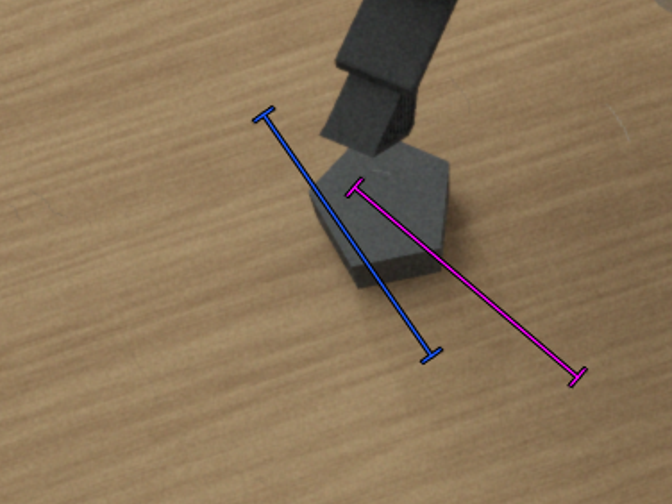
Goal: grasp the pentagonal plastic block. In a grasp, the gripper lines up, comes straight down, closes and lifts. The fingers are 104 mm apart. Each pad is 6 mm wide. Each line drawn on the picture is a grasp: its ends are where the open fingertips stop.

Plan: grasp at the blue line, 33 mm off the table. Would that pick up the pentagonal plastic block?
Yes.
